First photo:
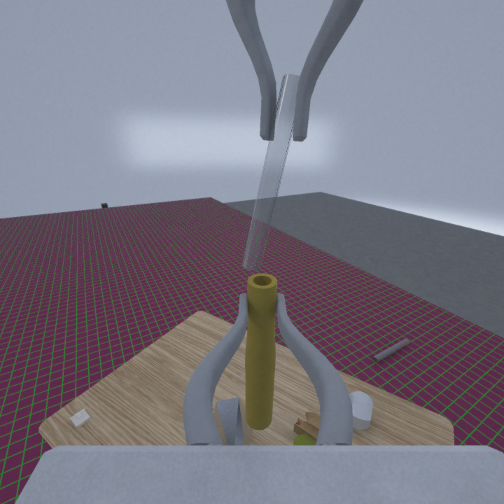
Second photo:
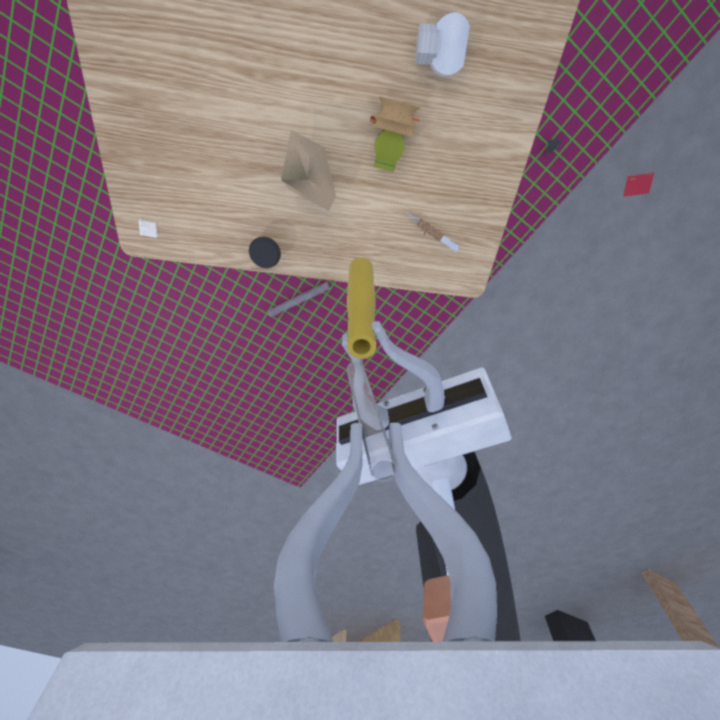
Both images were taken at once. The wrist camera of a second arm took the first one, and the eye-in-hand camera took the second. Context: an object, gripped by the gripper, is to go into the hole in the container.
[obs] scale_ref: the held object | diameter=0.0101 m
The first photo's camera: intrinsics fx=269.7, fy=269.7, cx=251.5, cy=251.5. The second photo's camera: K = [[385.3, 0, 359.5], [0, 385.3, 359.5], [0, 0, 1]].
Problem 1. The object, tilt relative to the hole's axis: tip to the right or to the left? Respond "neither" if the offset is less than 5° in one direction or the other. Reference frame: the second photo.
Left
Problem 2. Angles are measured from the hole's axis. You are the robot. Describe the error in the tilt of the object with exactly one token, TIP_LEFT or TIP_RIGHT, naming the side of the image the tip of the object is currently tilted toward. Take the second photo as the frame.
TIP_LEFT
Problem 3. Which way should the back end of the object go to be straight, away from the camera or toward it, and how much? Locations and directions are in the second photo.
Away from the camera, 13 degrees.
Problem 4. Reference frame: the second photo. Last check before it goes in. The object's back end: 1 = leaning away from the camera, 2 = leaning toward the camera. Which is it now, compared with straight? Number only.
2
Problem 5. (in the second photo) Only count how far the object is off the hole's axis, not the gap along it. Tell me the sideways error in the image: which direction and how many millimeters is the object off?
Left, 3.6 mm
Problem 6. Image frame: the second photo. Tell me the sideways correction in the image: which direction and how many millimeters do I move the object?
Right, 3.6 mm
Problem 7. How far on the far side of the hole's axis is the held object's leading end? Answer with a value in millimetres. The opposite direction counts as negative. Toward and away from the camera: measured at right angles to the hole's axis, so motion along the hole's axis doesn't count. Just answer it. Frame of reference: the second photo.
7.9
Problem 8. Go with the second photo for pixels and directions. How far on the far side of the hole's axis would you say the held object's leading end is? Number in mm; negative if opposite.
7.9
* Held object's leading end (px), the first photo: (251, 267)
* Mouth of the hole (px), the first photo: (262, 280)
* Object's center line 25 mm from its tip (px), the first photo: (261, 222)
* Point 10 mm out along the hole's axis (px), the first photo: (262, 265)
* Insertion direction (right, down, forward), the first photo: [-0.01, 0.91, 0.42]
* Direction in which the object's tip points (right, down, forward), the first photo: [-0.21, 0.94, 0.28]
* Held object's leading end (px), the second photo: (355, 369)
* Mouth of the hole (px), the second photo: (361, 346)
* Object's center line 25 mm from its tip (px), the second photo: (360, 388)
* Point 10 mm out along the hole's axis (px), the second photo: (361, 356)
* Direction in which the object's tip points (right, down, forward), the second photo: [-0.12, -0.38, 0.92]
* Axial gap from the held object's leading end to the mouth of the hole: 11.9 mm
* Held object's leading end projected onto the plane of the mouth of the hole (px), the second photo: (355, 357)
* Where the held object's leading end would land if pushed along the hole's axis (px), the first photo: (250, 285)
